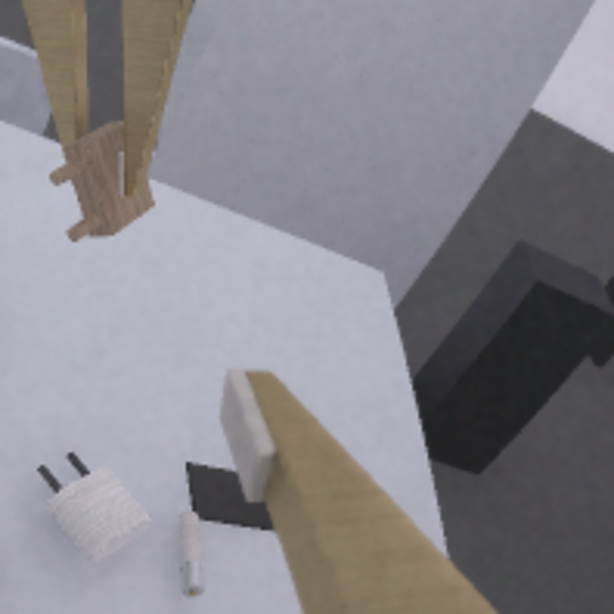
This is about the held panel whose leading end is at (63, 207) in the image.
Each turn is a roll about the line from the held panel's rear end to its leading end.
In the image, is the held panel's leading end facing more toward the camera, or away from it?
Toward

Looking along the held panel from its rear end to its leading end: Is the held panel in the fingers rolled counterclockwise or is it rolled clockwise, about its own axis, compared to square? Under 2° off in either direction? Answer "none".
Clockwise

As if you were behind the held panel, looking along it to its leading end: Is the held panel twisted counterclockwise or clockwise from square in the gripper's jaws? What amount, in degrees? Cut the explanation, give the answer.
15° clockwise
